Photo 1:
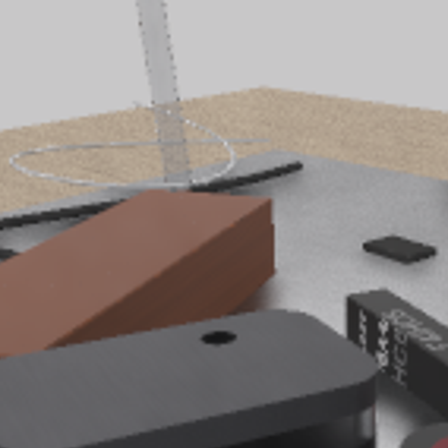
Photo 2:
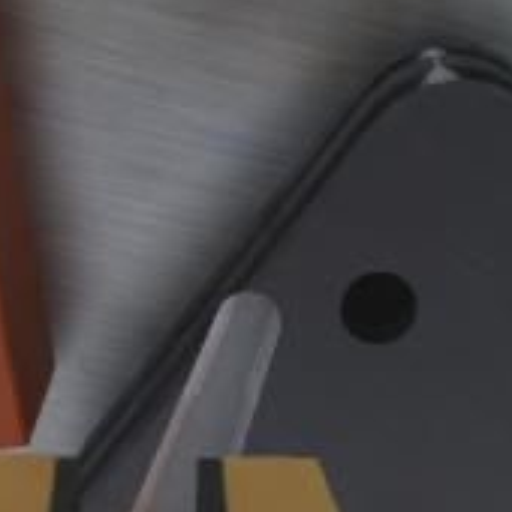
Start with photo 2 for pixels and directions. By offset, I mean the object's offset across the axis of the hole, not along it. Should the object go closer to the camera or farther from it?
Farther
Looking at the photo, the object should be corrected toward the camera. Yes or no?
No
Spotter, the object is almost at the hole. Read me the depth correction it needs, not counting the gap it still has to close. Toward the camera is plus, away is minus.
-10.0 mm
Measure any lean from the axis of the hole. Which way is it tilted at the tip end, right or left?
right
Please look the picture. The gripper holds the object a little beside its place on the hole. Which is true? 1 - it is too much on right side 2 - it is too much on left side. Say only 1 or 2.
2
